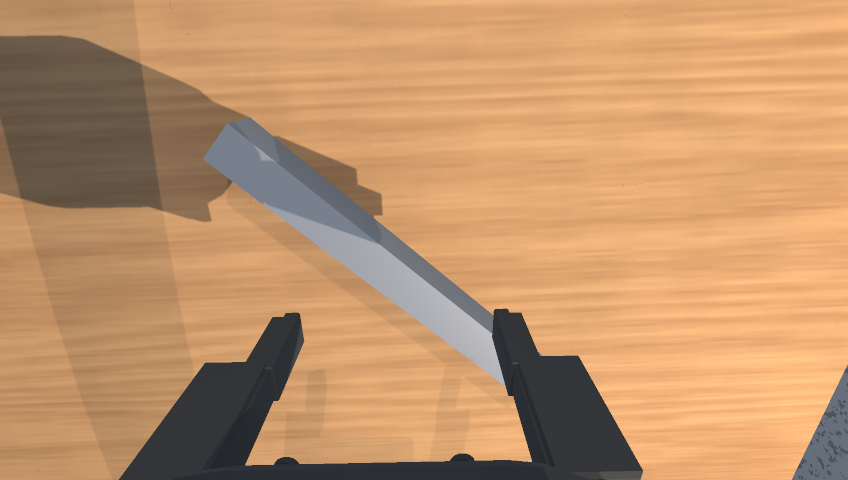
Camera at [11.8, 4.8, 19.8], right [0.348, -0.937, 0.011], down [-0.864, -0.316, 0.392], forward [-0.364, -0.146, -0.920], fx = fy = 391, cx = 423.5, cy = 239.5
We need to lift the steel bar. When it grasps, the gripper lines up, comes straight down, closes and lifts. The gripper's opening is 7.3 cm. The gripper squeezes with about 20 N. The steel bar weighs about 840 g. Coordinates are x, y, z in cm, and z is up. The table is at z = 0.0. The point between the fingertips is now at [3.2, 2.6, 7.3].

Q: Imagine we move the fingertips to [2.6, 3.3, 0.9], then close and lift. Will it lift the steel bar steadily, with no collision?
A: No.

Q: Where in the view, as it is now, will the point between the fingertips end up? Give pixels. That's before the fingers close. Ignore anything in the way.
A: [387, 258]

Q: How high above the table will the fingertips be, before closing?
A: 0.9 cm

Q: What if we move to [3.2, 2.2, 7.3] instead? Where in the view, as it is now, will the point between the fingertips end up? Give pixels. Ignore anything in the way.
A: [406, 327]

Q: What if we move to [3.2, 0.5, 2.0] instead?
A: [439, 275]

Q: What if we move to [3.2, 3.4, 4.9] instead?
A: [381, 287]

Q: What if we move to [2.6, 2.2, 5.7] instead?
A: [404, 316]

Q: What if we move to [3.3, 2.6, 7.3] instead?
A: [398, 323]

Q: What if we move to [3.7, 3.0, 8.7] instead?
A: [388, 334]

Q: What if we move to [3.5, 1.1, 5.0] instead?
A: [434, 299]
